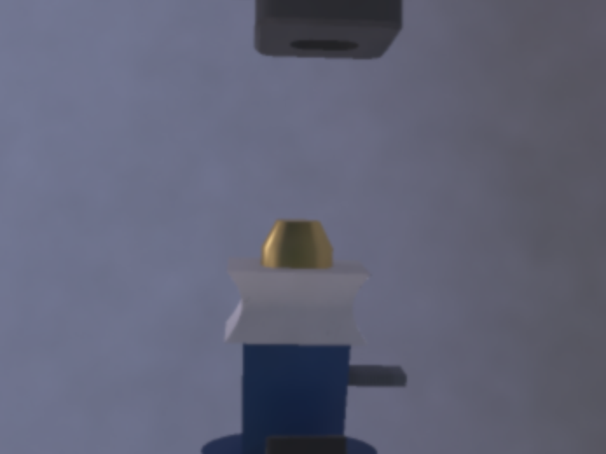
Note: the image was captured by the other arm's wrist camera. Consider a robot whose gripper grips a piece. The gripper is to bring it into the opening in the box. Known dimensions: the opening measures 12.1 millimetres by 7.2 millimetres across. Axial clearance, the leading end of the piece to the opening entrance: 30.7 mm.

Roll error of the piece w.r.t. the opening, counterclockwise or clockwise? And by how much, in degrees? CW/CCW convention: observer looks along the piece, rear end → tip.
0.0 degrees
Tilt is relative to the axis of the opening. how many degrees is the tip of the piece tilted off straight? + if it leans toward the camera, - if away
+8.5°
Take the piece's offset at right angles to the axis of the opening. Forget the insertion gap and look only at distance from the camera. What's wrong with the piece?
Too close to the camera.
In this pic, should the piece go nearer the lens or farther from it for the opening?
Farther
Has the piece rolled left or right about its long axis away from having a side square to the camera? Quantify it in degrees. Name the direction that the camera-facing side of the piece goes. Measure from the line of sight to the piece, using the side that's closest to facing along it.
right, 3.5 degrees
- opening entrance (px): (324, 45)
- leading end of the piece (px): (298, 220)
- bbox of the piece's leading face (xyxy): [276, 219, 320, 222]
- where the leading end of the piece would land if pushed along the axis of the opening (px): (301, 37)
